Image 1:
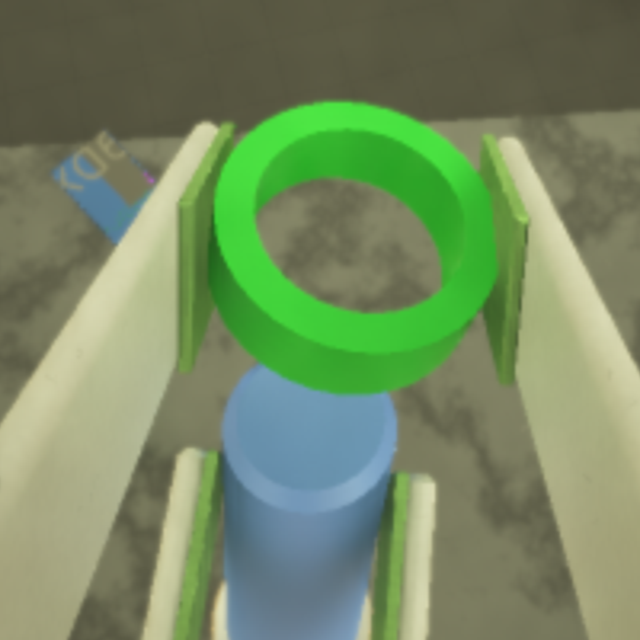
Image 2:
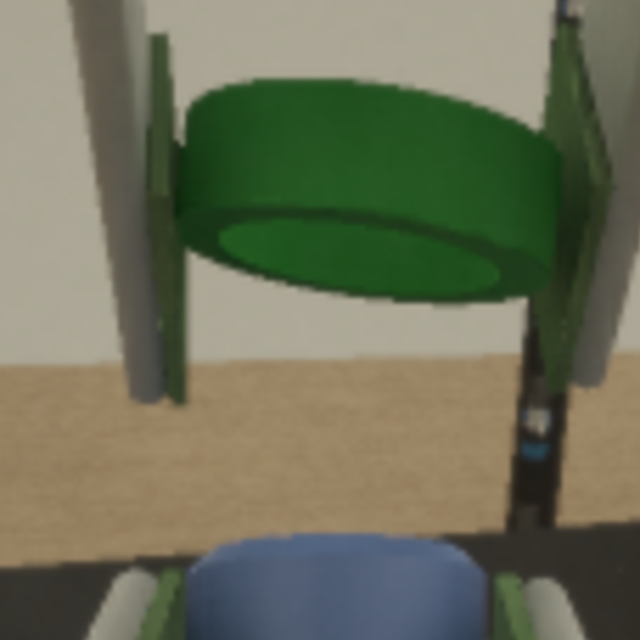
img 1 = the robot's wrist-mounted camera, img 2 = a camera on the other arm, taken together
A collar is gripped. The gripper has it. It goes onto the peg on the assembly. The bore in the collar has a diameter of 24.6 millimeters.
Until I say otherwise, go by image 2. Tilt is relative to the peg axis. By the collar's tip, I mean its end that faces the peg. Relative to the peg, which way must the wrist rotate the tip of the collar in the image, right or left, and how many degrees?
Right, 8 degrees
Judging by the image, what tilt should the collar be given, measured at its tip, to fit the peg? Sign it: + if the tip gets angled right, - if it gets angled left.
8°
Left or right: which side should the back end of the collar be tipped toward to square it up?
Left
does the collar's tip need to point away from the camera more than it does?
no
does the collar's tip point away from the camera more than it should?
yes
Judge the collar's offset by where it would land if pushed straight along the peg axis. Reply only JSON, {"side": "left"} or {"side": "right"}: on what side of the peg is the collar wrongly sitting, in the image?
{"side": "right"}
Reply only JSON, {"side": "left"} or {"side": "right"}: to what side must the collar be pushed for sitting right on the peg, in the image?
{"side": "left"}
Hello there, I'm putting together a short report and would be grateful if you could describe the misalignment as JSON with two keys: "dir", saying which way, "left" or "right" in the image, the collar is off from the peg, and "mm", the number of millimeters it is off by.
{"dir": "right", "mm": 2}
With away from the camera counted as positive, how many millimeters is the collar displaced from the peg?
5 mm
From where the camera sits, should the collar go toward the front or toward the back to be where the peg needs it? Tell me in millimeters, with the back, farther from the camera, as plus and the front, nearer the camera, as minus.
-5 mm
